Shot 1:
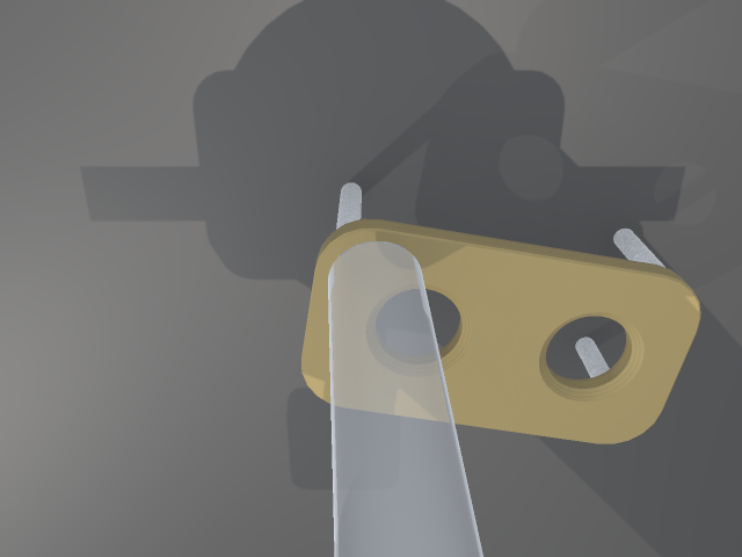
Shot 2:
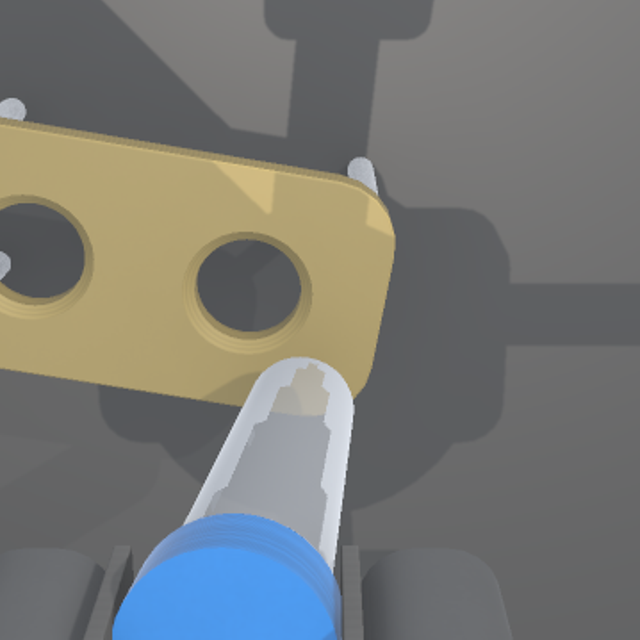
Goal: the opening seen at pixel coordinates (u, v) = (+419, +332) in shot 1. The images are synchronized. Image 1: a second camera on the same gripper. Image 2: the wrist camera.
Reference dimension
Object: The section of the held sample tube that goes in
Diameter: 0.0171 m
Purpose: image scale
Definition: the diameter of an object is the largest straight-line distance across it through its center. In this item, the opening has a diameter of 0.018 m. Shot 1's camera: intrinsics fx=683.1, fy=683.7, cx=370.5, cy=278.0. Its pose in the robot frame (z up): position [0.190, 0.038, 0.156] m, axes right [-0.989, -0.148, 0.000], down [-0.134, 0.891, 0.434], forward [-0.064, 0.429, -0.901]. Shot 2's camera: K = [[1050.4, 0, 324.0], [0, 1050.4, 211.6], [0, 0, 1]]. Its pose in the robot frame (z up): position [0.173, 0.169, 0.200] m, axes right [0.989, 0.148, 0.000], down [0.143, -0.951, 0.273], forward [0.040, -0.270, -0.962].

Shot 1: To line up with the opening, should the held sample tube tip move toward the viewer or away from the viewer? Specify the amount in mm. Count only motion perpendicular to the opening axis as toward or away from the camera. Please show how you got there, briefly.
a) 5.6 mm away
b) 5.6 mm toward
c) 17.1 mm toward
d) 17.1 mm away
Shot 1: leading end at (374, 277), opening at (419, 332)
Shot 2: leading end at (301, 407), opening at (247, 294)
Let g be the gap along the axis, d the offset away from shot 1's camera, and s the offset to the right in shot 1
s ≈ -7.7 mm
In shot 1 it looks -10.8 mm out along the axis: 0.51 g + 0.86 d + 0.05 s = -10.8
In shot 2 it looks 16.3 mm out along the axis: 0.35 g - 0.9 d + 0.27 s = 16.3
Solving: g = 8.5 mm, d = -17.1 mm
Answer: d
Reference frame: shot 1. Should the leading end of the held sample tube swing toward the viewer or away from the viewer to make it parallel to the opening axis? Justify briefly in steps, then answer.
If it were straight, the held sample tube would be seen about 26° from end-on
It's seen about 36° from end-on
Its rear end leans 36 - 26 = 10° away from the viewer, so its leading end points toward the viewer
Answer: Away
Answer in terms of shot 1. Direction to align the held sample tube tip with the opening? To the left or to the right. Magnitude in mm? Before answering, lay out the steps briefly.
Leading end at (374, 277), opening at (419, 332)
Gap along the axis ≈ 8.5 mm
Pushed straight in, it lands at (374, 258)
Its miss has a component of 38.8 px to the left
Scale that way ≈ 5.03 px/mm
Offset = 38.8 / 5.03 = 7.7 mm
Answer: Right, 7.7 mm
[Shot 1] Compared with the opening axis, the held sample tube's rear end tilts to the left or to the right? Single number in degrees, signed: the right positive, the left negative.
3
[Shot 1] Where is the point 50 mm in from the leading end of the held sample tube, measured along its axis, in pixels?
(403, 515)
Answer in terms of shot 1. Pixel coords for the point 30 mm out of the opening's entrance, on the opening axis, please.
(430, 424)
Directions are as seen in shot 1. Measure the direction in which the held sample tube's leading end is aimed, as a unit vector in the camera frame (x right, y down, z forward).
[-0.07, -0.59, 0.81]
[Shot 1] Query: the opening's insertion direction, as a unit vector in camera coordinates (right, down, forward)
[0.00, -0.43, 0.90]
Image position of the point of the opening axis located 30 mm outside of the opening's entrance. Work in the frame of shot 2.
(231, 369)
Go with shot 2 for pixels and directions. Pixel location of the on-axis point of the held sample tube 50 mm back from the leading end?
(264, 529)
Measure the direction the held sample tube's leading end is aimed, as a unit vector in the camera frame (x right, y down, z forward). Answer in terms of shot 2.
[0.07, -0.10, 0.99]
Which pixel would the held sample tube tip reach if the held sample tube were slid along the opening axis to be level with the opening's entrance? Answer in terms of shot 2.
(302, 384)
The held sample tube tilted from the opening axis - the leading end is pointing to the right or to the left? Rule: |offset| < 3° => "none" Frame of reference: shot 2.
Right
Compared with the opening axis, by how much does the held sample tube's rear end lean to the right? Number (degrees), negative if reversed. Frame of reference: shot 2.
-5
